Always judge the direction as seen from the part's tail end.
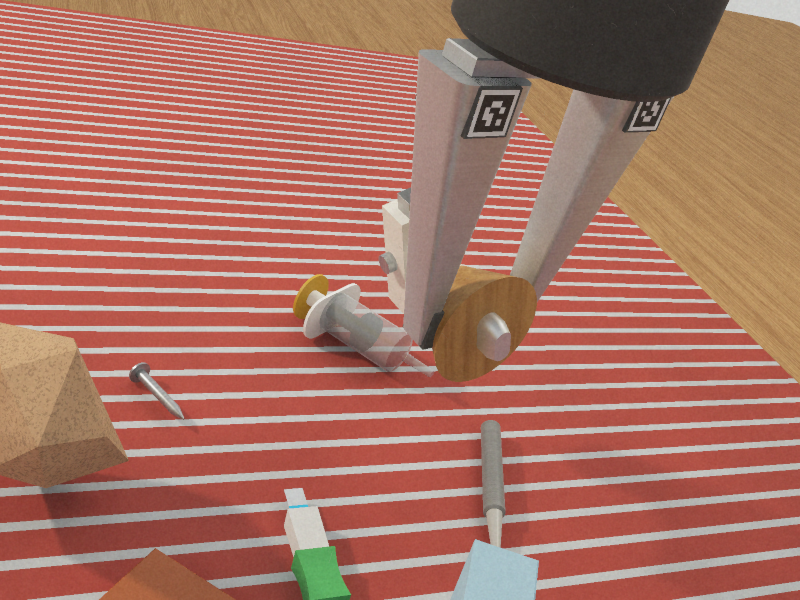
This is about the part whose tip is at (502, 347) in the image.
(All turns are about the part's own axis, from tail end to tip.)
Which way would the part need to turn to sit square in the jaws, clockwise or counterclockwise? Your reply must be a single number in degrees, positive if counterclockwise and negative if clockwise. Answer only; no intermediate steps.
+20

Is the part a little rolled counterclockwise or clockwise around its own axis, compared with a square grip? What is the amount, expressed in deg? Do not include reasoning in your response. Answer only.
Clockwise, 20°
